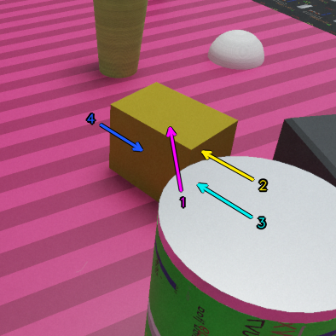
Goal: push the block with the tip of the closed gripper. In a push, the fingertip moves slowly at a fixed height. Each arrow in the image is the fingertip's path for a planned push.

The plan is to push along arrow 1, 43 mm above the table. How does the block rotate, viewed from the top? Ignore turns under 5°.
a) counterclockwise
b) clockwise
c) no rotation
a
